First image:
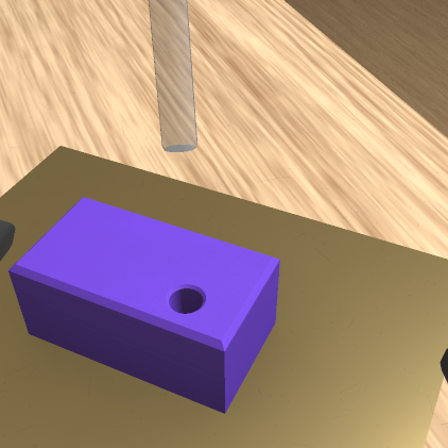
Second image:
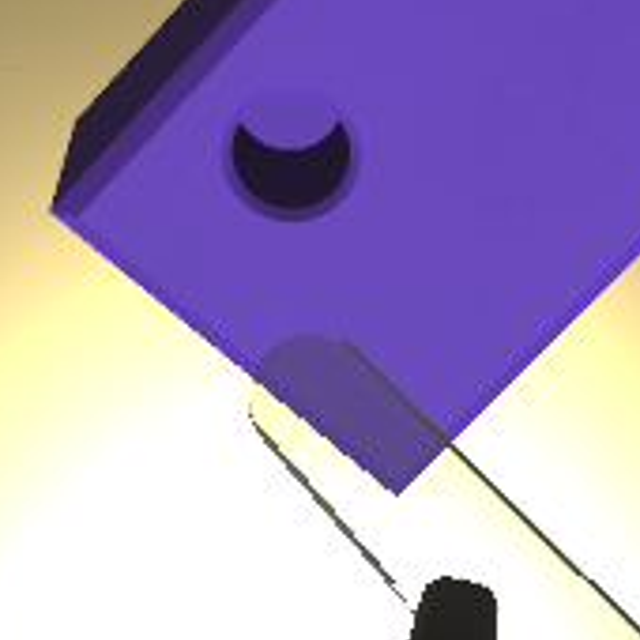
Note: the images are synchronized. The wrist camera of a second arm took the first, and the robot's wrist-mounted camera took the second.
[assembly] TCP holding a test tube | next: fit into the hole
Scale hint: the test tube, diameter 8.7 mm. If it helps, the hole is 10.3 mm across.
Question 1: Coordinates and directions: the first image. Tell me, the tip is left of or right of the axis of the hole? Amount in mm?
1.1 mm right

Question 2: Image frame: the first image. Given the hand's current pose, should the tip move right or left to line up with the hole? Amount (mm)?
1.1 mm left

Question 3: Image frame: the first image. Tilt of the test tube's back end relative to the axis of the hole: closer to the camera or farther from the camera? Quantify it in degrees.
21° farther

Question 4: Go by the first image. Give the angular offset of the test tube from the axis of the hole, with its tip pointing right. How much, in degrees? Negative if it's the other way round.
1
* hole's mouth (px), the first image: [185, 298]
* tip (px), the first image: [180, 148]
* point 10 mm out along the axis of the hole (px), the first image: [184, 275]
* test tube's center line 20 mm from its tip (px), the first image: [173, 63]
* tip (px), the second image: [304, 389]
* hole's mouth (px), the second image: [291, 155]
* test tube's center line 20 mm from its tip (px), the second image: [426, 519]
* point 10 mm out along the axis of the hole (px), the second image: [292, 188]
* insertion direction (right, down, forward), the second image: [-0.12, -0.42, 0.90]
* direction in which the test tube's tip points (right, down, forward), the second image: [-0.45, -0.43, 0.78]
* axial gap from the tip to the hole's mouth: 53.2 mm
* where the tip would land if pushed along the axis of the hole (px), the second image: [294, 168]
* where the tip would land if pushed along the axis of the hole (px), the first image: [189, 297]

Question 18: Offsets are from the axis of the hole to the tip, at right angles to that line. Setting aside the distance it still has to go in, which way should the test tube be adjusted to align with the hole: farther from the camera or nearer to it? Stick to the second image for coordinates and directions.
Nearer
